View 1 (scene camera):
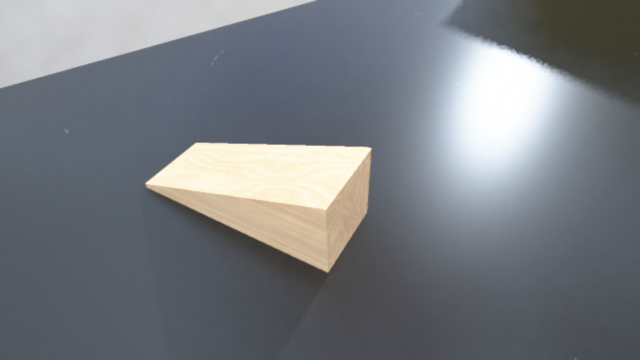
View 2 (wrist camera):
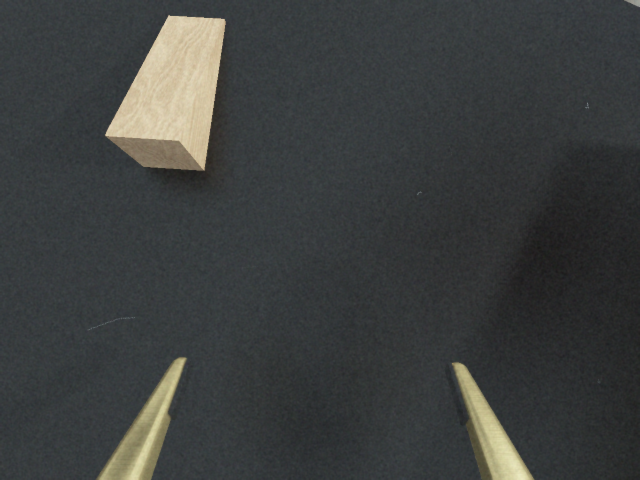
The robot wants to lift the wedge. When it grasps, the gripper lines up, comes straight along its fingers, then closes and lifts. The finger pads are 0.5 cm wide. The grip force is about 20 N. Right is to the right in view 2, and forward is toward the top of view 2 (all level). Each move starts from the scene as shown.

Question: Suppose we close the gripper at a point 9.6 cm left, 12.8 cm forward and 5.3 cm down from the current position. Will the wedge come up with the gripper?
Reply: Yes.

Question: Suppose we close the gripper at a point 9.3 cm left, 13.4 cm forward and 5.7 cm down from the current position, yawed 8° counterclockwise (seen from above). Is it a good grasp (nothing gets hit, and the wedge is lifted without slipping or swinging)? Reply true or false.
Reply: true

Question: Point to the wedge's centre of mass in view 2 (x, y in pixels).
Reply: (174, 100)
